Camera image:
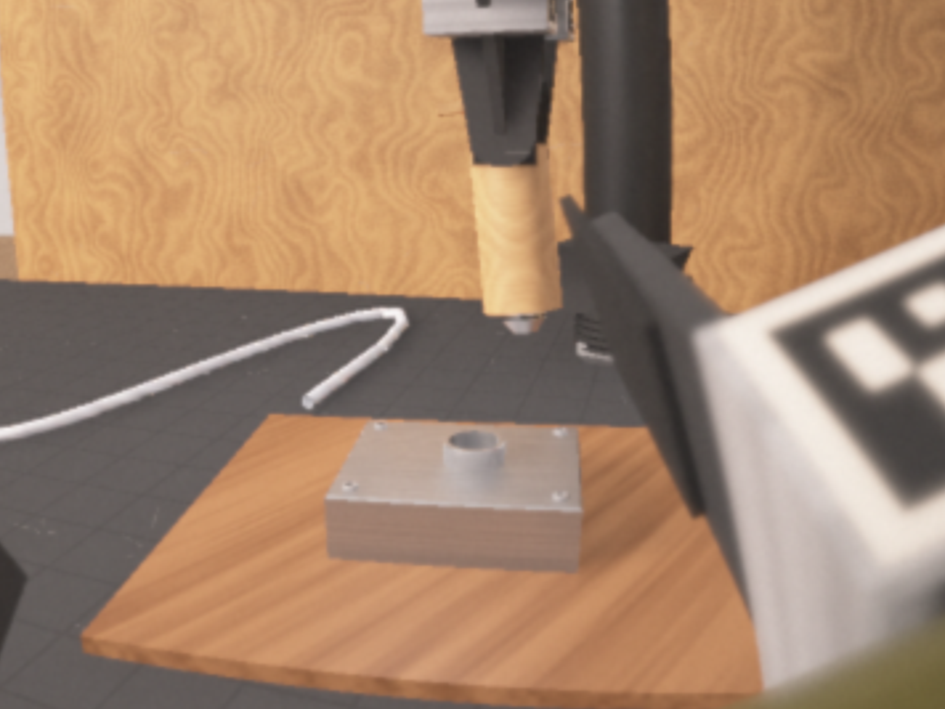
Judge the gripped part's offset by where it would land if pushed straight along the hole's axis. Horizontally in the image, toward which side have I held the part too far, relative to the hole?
The right.
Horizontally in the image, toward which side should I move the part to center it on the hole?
The left.
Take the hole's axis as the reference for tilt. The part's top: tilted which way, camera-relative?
Away from the camera.
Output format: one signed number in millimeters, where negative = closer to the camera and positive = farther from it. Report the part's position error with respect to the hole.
3
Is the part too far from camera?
Yes
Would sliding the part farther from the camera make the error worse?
Yes
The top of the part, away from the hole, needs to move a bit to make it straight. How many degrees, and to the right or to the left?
5° to the right
